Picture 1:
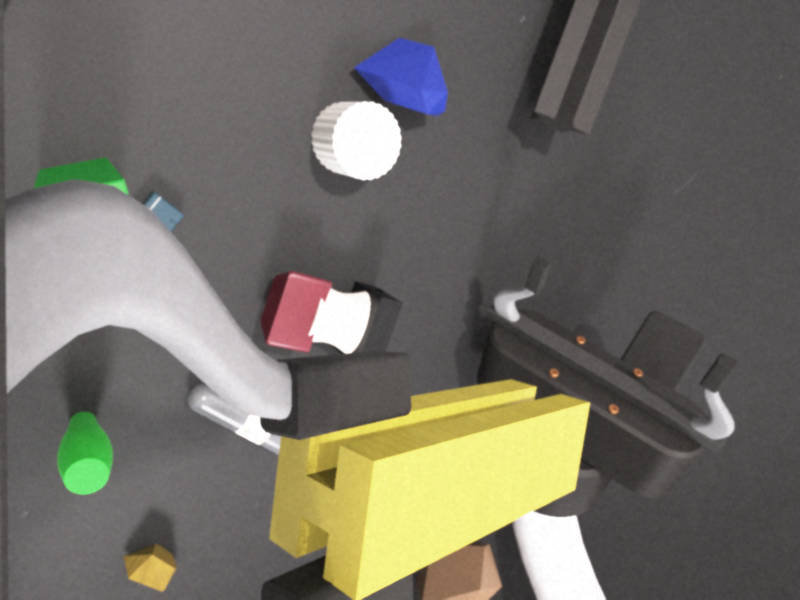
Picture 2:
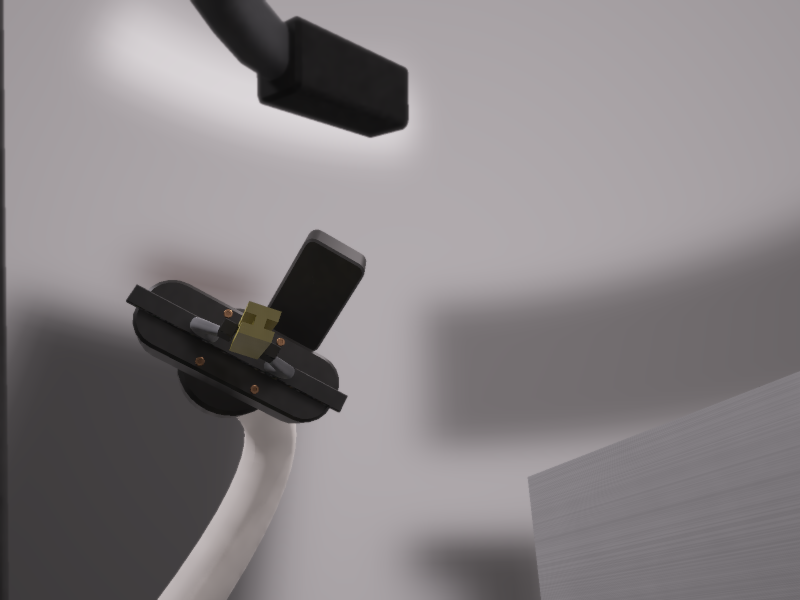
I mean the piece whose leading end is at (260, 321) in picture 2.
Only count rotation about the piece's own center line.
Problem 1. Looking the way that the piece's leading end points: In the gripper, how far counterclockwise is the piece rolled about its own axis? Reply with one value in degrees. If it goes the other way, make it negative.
-10
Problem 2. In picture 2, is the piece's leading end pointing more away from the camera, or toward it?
toward
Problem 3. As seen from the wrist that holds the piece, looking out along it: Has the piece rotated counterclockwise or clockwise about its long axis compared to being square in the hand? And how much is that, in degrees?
clockwise, 10 degrees
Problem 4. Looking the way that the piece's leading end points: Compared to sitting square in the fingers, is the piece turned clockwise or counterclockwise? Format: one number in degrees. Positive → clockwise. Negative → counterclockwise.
10
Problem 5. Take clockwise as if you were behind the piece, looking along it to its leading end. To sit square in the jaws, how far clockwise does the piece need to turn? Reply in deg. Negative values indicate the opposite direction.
-10
